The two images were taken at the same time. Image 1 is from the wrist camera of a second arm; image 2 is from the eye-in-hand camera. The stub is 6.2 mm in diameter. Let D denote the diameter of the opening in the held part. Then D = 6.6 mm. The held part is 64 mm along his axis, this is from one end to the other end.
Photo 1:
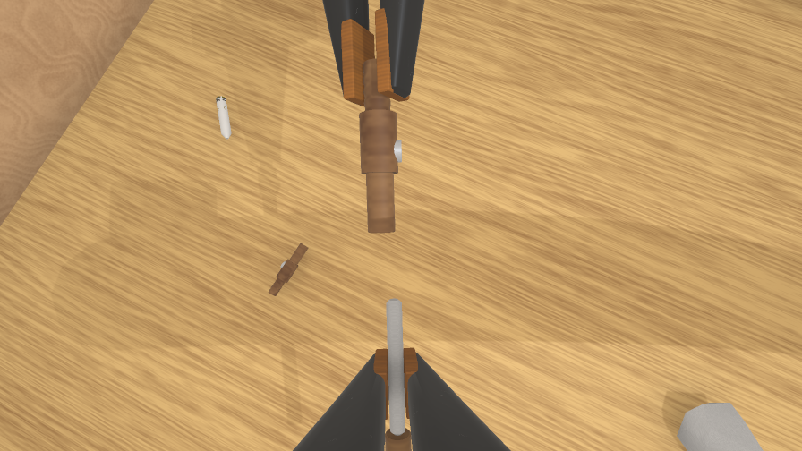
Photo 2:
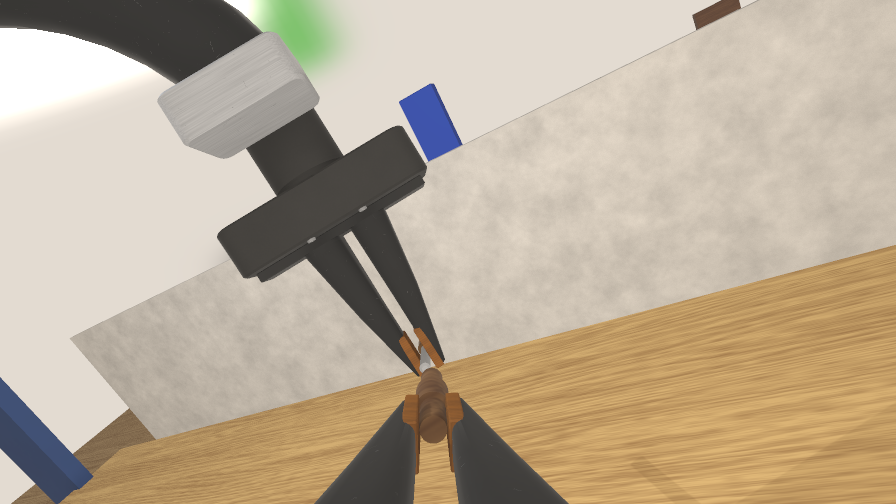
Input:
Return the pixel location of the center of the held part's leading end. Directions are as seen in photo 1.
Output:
(381, 232)

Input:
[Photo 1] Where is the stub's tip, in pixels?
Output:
(393, 299)

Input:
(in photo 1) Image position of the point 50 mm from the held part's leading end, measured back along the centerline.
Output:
(377, 100)

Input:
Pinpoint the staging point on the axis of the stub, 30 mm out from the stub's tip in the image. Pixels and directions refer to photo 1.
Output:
(391, 223)

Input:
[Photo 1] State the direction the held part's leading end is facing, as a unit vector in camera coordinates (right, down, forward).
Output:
[0.03, 1.00, 0.06]

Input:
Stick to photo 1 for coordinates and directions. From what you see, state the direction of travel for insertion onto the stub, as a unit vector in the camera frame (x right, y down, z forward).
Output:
[0.03, 1.00, 0.06]

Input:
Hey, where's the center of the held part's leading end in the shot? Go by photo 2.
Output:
(431, 378)

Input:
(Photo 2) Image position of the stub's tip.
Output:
(425, 368)

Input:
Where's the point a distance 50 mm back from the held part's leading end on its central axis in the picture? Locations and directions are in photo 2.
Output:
(432, 415)

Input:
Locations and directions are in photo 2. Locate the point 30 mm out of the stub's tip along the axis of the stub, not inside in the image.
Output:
(424, 384)

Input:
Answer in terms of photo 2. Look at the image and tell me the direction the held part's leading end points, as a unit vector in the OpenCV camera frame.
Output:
[-0.03, 0.02, 1.00]

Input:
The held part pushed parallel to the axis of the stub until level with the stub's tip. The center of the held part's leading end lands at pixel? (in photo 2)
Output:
(431, 365)

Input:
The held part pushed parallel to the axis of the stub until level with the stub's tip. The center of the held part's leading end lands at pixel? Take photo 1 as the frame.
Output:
(383, 299)

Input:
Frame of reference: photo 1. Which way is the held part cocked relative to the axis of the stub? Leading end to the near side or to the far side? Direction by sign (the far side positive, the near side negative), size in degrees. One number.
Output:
0.0

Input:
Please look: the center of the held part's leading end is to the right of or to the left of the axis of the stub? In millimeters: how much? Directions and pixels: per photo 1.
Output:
left, 3.9 mm

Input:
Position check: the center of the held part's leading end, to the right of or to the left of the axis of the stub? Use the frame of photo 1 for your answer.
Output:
left

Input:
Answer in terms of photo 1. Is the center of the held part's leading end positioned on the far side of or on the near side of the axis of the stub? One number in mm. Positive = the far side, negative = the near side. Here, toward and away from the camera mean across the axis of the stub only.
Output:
0.1

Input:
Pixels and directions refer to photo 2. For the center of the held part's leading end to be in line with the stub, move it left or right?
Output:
left

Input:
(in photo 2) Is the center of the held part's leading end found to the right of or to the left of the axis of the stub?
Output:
right
